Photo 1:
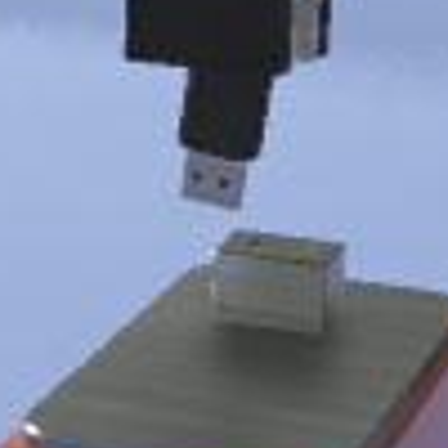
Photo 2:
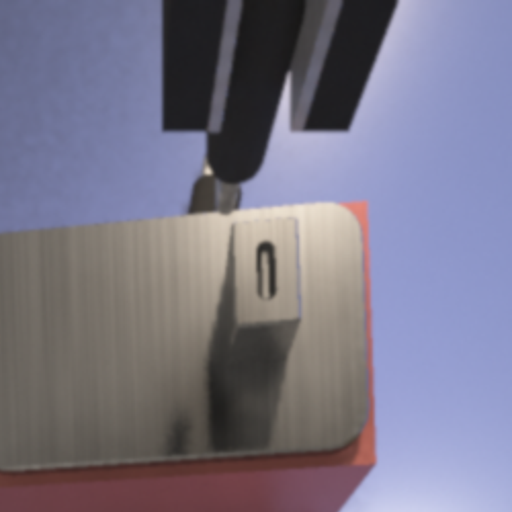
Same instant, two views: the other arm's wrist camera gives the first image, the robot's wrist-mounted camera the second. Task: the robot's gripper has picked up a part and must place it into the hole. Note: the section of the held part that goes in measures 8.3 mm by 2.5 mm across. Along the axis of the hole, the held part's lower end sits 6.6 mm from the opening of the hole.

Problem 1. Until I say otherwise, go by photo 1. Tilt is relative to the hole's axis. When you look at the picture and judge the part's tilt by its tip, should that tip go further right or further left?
The tip should go further right.
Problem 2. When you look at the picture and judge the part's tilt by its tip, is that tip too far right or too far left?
The tip is too far left.
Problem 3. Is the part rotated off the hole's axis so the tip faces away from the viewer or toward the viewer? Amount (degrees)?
toward, 1°
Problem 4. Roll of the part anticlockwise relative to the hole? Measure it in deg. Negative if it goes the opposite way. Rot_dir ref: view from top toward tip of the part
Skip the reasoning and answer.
-2
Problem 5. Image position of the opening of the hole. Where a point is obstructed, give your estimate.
(279, 245)
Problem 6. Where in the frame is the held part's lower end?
(210, 203)
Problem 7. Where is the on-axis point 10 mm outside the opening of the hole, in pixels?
(281, 171)
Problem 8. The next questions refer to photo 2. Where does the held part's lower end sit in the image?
(225, 183)
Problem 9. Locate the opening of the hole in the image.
(266, 270)
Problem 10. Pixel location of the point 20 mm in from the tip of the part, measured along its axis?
(257, 35)
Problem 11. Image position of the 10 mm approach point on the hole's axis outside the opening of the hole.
(279, 212)
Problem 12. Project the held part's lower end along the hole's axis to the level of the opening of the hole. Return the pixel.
(221, 223)
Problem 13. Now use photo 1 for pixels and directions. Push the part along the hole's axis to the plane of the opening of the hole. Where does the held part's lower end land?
(209, 253)
